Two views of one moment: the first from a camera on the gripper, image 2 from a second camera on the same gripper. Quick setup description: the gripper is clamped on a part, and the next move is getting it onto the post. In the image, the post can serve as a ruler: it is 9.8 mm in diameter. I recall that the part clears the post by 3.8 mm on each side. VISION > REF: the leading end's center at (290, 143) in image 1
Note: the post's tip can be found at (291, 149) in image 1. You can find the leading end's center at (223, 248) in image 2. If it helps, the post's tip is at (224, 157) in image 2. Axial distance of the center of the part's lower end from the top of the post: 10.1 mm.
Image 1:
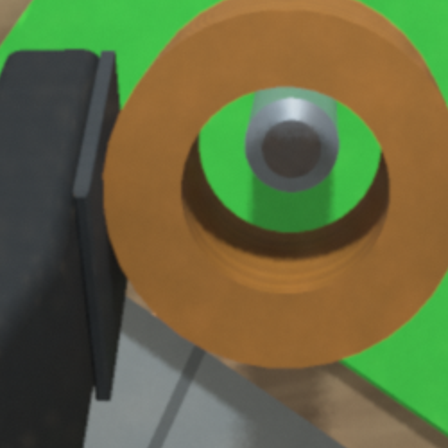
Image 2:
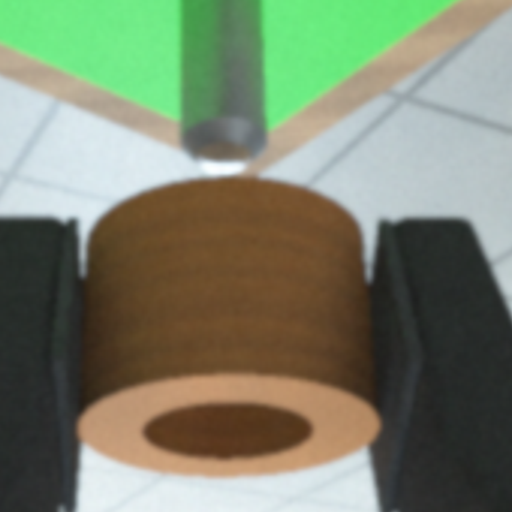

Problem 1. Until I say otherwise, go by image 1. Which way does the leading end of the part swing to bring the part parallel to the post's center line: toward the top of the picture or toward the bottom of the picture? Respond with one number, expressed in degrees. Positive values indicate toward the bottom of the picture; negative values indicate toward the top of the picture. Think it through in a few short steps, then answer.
Leading end at (290, 143)
20 mm back along its center line: (286, 188)
If it were straight, that would be at (286, 188)
The difference has a component of 0.0 px toward the top of the picture
At about 11.77 px/mm, that's 0.0 / 11.77 = 0.0 mm
Its rear end leans asin(0.0 / 20) = 0° that way
Answer: 0

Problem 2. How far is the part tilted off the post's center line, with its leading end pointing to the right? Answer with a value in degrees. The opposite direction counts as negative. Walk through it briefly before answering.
Leading end at (290, 143)
20 mm back along its center line: (286, 188)
If it were straight, that would be at (286, 188)
The difference has a component of 0.5 px to the left
At about 11.95 px/mm, that's 0.5 / 11.95 = 0.0 mm
Its rear end leans asin(0.0 / 20) = 0° that way
Answer: 0

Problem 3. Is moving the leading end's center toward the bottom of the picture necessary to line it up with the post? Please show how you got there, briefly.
Leading end at (290, 143), post at (291, 149)
Gap along the axis ≈ 10.1 mm
Pushed straight on, it lands at (291, 124)
Its miss has a component of 24.4 px toward the top of the picture
Scale that way ≈ 9.68 px/mm
Offset = 24.4 / 9.68 = 2.5 mm
Answer: Yes

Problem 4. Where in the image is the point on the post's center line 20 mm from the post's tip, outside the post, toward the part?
(288, 191)

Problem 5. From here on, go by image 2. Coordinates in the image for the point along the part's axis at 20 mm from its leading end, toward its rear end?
(227, 421)

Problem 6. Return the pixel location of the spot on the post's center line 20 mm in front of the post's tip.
(227, 320)

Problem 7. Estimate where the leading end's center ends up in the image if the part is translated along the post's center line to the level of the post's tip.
(222, 169)
